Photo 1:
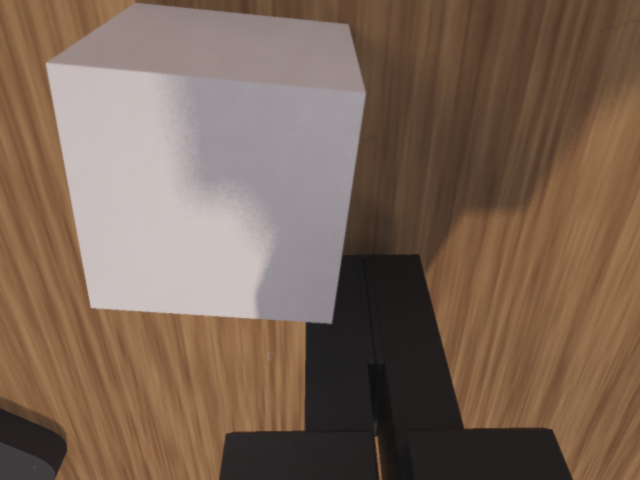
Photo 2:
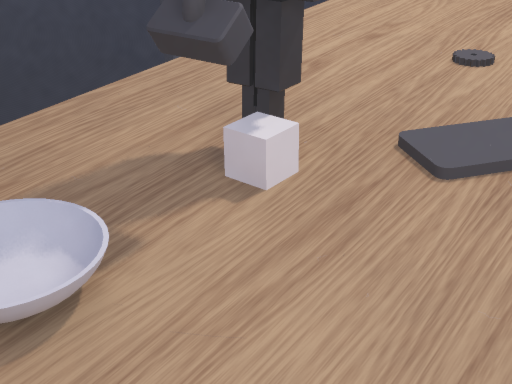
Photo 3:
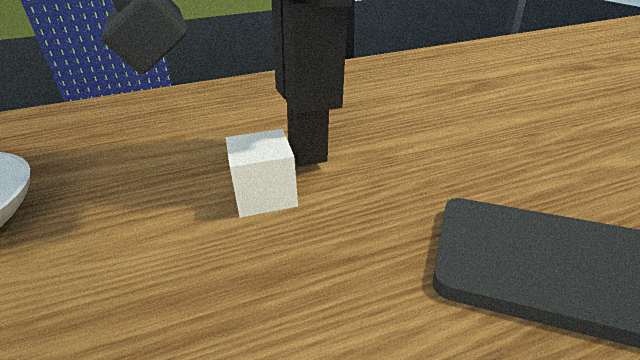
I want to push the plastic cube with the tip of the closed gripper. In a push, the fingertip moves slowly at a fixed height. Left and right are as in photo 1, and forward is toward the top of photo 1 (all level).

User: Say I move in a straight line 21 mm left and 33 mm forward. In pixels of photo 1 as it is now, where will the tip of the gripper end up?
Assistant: (259, 160)

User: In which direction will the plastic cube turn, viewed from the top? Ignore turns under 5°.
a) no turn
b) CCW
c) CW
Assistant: b

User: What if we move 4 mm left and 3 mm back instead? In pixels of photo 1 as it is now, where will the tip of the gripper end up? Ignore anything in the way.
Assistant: (344, 303)

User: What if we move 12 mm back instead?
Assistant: (358, 329)
